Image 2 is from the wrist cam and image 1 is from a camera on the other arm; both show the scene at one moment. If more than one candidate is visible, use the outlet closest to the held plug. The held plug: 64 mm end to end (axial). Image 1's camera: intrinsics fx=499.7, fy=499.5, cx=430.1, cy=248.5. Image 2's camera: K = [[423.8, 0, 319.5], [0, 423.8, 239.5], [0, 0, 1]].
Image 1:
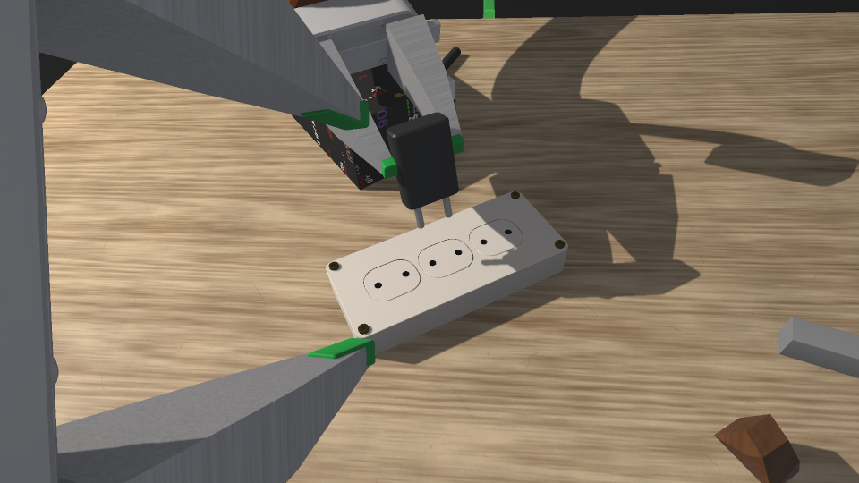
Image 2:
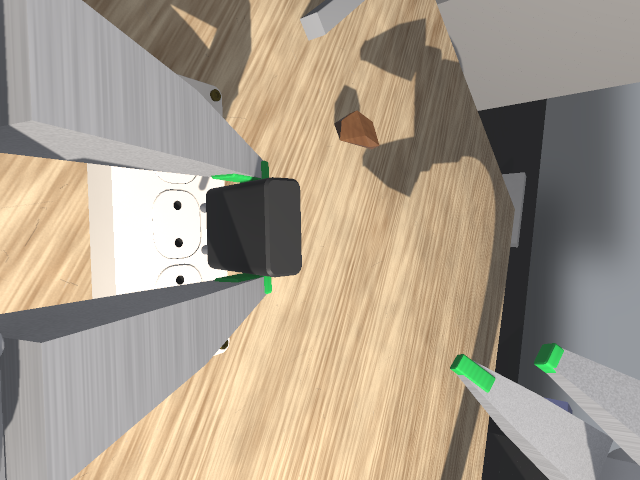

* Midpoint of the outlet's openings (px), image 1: (445, 257)
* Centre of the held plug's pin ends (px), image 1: (435, 221)
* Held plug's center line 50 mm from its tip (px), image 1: (421, 147)
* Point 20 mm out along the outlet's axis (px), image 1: (444, 236)
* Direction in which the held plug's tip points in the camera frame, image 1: [0.16, 0.80, 0.58]
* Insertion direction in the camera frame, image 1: [0.05, 0.66, 0.75]
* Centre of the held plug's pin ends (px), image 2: (204, 228)
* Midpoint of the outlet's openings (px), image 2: (178, 224)
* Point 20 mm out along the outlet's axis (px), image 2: (203, 223)
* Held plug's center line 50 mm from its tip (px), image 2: (263, 227)
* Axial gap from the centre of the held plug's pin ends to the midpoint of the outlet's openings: 29 mm
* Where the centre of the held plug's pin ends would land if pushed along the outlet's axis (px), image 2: (167, 229)
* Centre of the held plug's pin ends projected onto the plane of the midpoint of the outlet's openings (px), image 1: (437, 252)
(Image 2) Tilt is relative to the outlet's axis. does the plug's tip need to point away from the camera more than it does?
no
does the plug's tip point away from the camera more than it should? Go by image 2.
yes
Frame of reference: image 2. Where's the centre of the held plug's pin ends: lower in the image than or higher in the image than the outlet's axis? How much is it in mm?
Lower, 3 mm
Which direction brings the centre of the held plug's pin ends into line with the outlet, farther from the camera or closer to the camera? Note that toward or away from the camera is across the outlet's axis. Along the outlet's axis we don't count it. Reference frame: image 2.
Farther
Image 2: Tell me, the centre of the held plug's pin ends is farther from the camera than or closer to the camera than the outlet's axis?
Closer
